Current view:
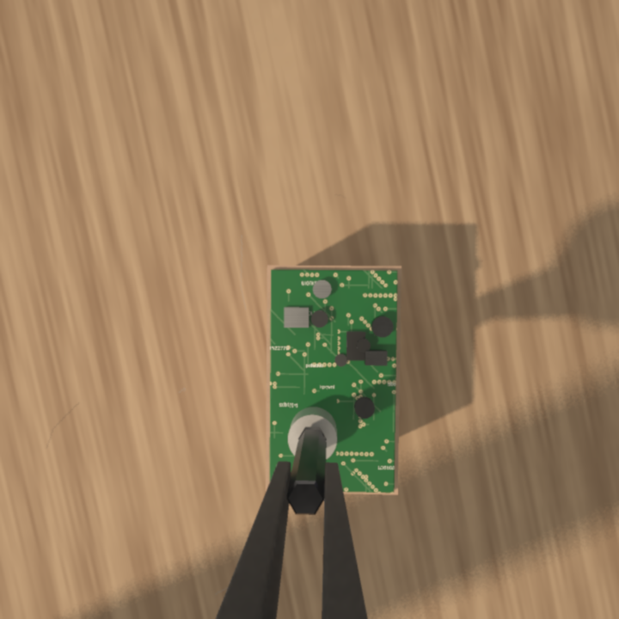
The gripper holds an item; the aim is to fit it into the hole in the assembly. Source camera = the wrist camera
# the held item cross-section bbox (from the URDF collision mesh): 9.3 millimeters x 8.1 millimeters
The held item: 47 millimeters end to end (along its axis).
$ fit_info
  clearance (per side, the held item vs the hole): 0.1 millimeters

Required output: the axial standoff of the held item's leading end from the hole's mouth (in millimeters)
3 mm
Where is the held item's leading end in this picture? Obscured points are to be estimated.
(312, 441)
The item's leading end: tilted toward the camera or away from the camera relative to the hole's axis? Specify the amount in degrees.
0 degrees
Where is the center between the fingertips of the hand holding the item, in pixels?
(307, 475)
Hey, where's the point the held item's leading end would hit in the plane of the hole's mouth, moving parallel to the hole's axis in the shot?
(312, 439)
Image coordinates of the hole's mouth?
(312, 439)
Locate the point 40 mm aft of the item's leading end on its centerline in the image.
(306, 487)
